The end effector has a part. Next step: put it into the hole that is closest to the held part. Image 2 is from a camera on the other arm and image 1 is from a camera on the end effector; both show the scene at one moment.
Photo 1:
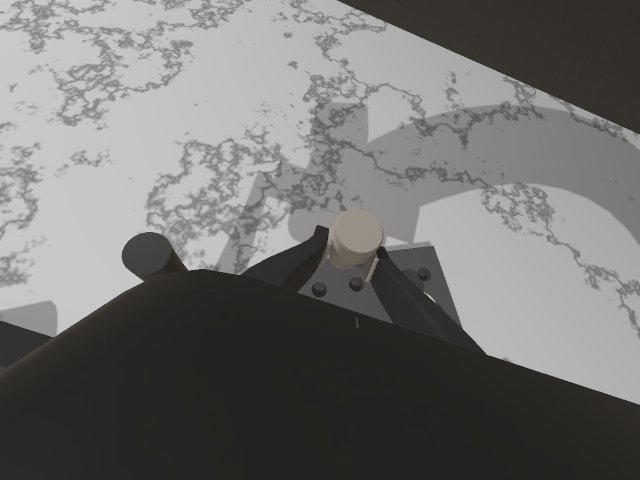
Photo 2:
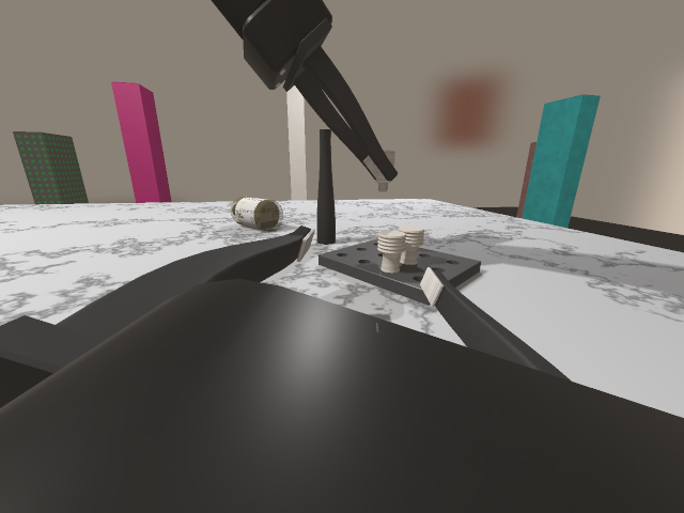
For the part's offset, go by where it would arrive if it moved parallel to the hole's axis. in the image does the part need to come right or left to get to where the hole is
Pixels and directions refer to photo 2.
left
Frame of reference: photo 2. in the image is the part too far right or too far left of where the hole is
too far right
